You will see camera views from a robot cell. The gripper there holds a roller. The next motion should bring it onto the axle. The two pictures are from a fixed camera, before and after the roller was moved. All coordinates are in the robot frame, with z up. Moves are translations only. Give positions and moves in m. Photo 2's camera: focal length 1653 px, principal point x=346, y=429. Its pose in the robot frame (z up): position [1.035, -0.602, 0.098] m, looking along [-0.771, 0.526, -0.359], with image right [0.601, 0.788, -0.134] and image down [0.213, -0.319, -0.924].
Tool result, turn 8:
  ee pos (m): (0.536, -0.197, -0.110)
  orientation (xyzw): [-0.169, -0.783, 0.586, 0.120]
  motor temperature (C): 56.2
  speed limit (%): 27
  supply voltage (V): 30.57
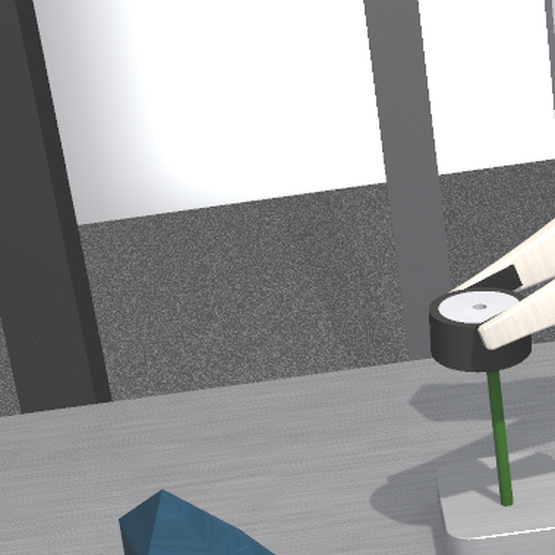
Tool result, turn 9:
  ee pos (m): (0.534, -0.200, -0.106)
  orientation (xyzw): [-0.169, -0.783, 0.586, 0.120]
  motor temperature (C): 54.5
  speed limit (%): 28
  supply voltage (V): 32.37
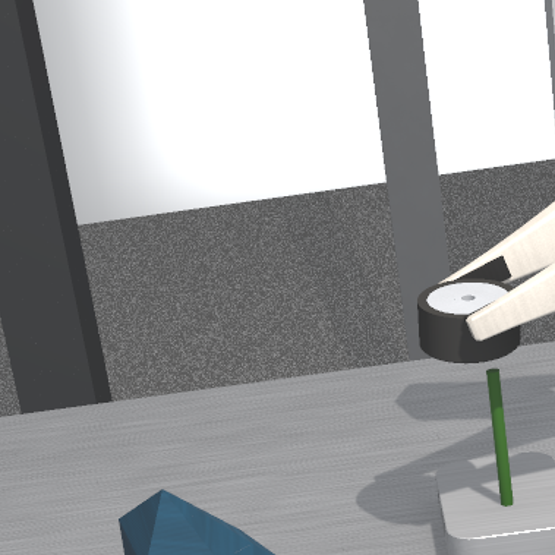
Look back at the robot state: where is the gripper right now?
(0.534, -0.200, -0.106)

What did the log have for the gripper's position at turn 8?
(0.536, -0.197, -0.110)

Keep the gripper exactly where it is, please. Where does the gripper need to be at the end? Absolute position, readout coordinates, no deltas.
(0.534, -0.200, -0.106)
